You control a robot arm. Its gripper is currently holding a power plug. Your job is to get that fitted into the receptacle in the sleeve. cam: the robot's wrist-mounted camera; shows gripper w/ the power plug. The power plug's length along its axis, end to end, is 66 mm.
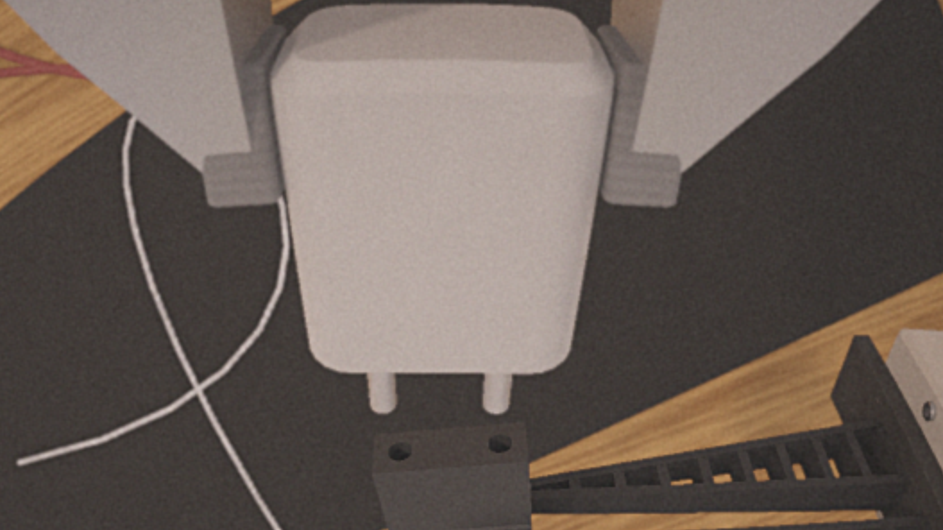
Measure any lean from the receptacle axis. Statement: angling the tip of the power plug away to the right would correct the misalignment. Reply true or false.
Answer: true
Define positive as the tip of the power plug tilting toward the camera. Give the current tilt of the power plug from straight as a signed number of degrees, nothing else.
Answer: -6
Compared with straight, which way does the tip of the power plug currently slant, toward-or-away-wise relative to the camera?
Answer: Away from the camera
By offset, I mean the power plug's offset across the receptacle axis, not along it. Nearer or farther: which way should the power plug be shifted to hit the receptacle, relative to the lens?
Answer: Farther
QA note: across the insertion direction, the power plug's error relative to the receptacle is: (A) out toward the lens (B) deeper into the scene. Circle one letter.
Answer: A
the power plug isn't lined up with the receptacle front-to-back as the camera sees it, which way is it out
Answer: forward, toward the camera
